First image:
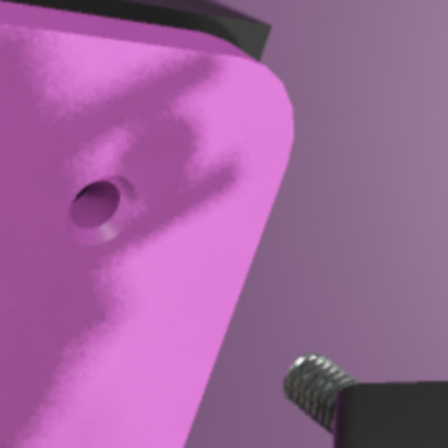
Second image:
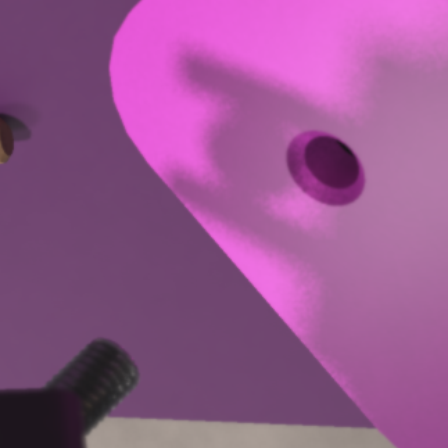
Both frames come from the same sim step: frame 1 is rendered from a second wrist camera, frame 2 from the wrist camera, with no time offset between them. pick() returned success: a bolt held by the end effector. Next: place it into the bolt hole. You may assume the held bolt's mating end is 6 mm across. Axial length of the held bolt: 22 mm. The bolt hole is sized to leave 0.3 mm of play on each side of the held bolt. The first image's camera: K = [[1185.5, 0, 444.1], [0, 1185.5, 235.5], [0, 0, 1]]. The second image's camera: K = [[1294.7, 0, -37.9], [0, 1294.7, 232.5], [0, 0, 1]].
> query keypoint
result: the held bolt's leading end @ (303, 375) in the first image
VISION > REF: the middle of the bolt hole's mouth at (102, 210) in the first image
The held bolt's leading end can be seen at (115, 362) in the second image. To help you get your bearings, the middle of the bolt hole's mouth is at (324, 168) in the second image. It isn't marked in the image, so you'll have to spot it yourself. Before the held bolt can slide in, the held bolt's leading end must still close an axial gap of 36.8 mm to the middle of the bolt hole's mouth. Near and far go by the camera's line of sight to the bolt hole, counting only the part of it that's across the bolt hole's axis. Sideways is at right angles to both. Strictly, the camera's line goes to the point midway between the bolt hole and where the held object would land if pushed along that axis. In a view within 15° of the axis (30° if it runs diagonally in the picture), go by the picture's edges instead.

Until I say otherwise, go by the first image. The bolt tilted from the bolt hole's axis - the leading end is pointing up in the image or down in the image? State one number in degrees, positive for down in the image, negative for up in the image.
+2.6
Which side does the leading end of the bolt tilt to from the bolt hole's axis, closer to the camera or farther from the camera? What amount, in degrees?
2.0° farther
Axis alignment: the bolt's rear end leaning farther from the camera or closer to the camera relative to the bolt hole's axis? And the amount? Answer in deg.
2.0° closer
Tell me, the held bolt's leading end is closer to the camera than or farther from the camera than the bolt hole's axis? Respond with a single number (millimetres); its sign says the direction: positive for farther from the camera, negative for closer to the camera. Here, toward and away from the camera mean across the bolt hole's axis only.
+0.4
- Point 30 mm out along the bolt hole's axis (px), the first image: (256, 344)
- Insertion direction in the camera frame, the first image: [-0.69, -0.48, 0.54]
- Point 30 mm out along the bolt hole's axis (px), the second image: (165, 325)
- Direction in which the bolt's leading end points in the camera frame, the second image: [0.67, -0.55, 0.50]
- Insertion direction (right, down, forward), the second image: [0.66, -0.52, 0.54]
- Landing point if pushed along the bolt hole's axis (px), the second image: (317, 165)
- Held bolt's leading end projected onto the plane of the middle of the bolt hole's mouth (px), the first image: (108, 207)
